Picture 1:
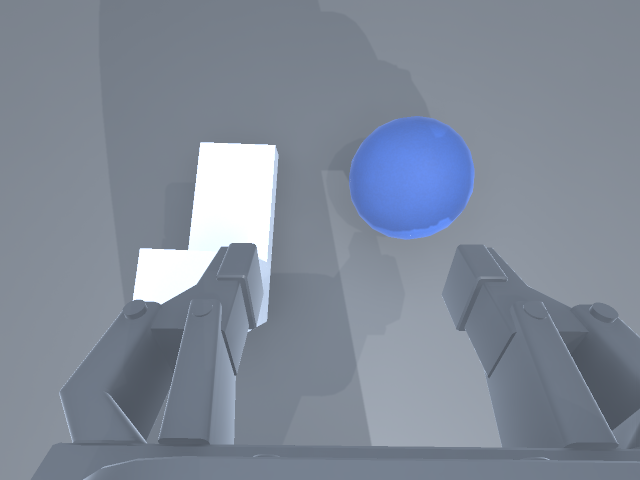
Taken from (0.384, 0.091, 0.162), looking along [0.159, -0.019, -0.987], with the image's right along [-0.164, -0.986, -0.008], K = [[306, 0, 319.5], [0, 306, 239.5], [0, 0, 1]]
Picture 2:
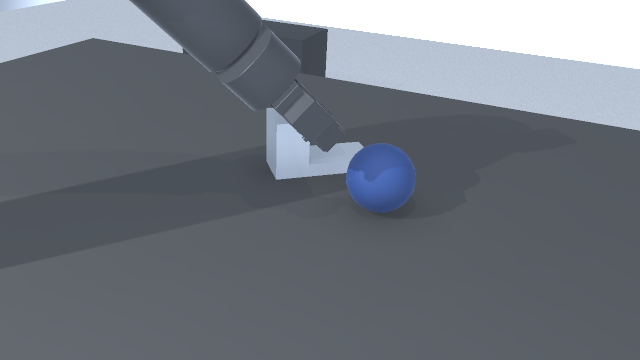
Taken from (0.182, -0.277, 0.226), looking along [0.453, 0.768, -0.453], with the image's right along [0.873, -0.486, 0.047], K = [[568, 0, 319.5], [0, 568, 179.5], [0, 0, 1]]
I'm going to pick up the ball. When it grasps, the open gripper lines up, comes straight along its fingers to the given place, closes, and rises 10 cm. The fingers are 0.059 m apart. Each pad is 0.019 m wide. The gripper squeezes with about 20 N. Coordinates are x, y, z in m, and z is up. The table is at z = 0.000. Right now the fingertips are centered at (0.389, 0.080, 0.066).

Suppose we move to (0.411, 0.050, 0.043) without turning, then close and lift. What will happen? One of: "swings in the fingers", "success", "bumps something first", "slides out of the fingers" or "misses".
slides out of the fingers

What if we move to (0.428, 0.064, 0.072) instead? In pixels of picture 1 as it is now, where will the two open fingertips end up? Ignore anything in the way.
(291, 136) and (478, 136)

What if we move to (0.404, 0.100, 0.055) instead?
(208, 239) and (373, 240)
